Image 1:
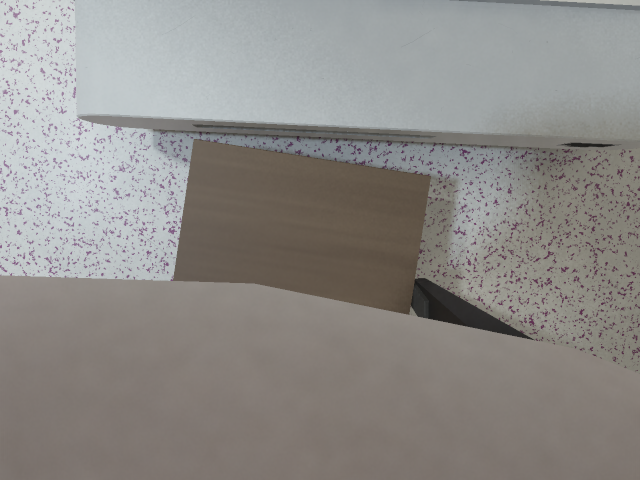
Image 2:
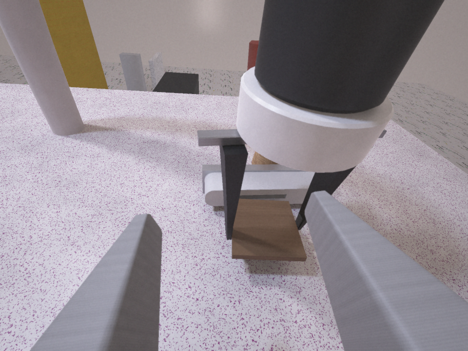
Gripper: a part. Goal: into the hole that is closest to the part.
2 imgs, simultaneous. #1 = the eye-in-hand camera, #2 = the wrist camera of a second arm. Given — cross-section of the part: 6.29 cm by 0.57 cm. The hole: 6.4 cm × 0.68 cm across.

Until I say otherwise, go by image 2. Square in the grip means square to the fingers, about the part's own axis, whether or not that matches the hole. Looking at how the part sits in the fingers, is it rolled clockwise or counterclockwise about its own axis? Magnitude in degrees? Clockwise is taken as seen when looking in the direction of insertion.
1° clockwise
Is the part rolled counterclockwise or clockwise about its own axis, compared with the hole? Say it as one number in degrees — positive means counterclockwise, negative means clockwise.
0
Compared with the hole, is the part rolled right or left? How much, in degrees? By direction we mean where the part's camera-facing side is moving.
0°
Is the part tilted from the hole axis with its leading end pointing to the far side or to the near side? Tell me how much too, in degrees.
7° to the far side
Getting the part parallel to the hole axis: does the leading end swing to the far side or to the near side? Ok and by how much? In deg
7° to the near side
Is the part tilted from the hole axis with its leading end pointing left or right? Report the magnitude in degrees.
4° right
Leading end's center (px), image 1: (313, 159)
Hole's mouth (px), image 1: (314, 131)
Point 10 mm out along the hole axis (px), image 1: (312, 169)
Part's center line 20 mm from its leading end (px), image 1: (301, 232)
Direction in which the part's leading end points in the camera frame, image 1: [0.15, -0.99, -0.02]
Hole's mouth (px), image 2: (258, 197)
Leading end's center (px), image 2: (260, 201)
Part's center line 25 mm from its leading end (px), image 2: (262, 218)
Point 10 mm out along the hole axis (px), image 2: (260, 203)
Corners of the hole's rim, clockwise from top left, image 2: (231, 195), (286, 194), (285, 198), (230, 199)
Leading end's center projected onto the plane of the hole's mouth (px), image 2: (258, 196)
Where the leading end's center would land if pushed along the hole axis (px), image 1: (314, 131)
